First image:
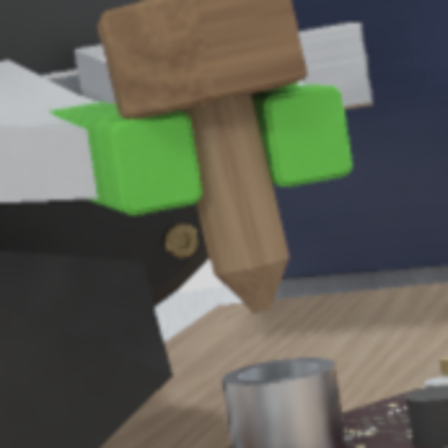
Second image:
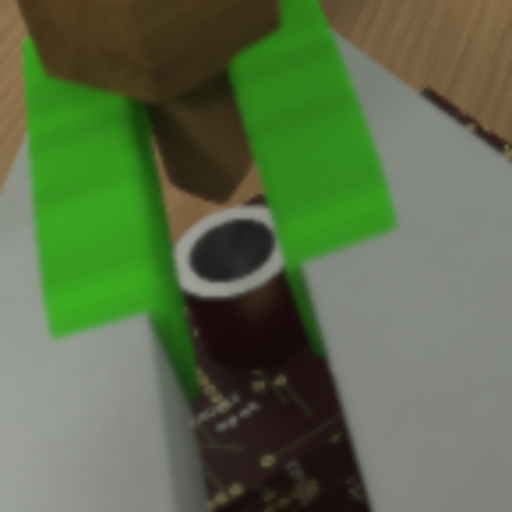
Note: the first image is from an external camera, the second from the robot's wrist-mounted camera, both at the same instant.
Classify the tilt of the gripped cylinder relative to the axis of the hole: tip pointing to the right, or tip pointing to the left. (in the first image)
Right

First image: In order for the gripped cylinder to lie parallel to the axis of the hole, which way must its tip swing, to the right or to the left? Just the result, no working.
Left

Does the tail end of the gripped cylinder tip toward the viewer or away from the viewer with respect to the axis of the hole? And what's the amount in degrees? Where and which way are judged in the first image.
Away, 4 degrees
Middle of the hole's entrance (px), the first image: [278, 371]
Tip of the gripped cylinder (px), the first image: [261, 311]
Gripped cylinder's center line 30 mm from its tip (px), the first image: [192, 14]
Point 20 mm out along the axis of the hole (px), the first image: [247, 172]
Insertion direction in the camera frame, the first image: [0.16, 0.99, 0.07]
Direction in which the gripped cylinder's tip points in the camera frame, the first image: [0.23, 0.97, -0.01]
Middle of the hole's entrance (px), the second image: [231, 250]
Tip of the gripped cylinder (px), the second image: [221, 197]
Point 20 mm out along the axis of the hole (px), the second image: [166, 82]
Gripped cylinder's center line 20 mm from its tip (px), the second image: [168, 27]
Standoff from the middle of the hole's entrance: 6.2 mm
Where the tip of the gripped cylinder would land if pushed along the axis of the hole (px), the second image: [240, 245]
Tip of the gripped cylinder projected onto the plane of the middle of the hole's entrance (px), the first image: [271, 372]

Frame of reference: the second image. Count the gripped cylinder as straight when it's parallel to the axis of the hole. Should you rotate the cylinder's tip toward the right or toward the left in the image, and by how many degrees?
Toward the right, 3°

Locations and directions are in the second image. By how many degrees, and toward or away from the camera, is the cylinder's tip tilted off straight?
6 degrees, away from the camera.
